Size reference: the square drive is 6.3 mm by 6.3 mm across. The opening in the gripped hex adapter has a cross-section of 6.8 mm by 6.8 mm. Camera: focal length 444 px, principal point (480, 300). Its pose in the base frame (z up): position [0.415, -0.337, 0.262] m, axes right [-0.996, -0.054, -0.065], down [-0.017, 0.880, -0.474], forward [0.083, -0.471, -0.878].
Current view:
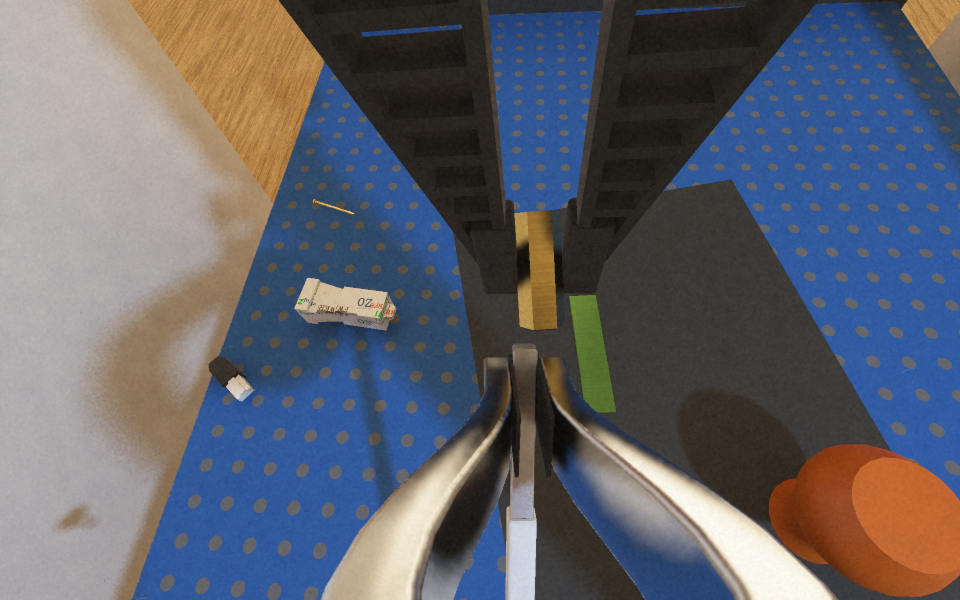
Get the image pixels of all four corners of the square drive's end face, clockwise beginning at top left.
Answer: (514, 343), (533, 343), (535, 348), (515, 348)
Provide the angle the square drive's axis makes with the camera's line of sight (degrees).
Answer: 75
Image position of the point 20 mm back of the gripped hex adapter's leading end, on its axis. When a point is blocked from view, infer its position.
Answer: (538, 256)
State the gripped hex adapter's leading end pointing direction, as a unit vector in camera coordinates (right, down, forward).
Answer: [0.07, 0.98, 0.16]
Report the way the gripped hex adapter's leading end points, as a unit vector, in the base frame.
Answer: [-0.08, 0.79, -0.61]
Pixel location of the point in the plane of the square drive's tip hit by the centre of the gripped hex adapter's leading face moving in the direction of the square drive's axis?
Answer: (542, 338)
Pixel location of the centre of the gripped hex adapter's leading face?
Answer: (542, 325)
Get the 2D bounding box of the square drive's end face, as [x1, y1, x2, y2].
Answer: [514, 343, 535, 348]
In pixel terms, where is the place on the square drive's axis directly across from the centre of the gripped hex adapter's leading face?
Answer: (525, 332)
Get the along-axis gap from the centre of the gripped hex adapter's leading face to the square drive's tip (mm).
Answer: 4
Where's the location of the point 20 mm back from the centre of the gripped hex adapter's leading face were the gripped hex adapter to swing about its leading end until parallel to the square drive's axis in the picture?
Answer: (544, 256)
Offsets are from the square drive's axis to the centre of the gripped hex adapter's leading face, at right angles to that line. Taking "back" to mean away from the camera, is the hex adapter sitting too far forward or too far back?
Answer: too far back
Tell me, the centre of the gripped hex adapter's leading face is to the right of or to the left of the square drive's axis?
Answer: Right
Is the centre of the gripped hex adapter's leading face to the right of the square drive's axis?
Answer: Yes
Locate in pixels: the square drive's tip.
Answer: (524, 346)
